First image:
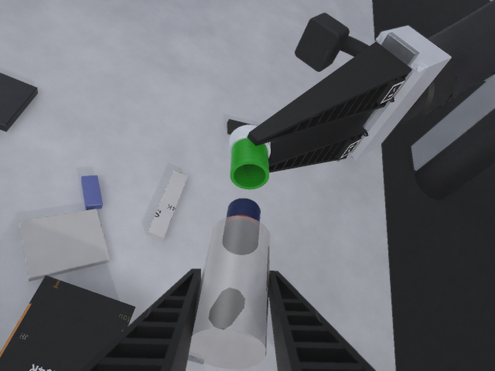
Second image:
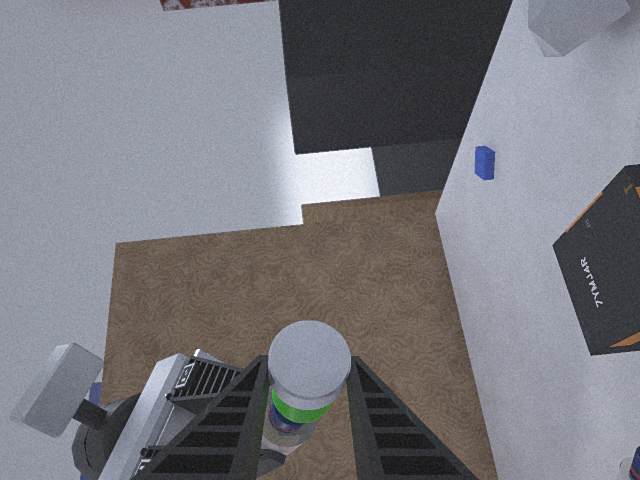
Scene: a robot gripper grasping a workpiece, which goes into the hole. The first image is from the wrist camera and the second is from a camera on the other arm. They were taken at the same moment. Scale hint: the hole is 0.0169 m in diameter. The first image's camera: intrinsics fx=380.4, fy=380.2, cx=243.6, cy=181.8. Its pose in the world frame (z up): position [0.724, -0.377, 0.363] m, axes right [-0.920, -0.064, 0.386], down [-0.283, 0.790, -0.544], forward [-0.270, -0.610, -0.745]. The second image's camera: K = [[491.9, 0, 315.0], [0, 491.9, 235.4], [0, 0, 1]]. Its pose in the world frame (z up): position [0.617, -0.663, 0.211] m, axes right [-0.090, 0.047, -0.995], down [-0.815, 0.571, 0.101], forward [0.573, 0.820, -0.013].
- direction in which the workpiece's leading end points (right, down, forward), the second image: [0.18, -0.48, -0.86]

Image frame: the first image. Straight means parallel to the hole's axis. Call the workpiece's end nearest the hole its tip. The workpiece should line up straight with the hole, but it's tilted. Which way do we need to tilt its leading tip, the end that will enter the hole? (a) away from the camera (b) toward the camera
b

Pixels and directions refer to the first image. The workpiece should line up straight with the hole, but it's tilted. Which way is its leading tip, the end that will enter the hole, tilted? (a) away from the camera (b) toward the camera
a
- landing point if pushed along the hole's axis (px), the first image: (244, 172)
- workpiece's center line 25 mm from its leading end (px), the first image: (239, 250)
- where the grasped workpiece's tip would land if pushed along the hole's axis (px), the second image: (298, 381)
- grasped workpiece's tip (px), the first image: (244, 209)
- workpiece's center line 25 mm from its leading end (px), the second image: (285, 415)
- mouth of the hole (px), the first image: (249, 176)
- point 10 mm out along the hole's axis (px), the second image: (300, 400)
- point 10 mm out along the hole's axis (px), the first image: (249, 189)
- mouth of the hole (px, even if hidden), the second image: (302, 391)
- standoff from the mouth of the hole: 25.7 mm
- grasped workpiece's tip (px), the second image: (293, 404)

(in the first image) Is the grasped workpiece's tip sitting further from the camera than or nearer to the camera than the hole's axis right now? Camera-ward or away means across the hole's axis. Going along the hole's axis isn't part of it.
nearer

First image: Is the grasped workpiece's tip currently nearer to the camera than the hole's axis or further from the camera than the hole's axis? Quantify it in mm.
nearer, 2.6 mm

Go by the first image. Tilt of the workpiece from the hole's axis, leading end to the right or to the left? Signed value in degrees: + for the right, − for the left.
4

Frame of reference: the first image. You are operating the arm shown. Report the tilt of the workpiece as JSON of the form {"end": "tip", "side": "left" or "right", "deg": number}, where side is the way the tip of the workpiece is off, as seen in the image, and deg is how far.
{"end": "tip", "side": "right", "deg": 4}
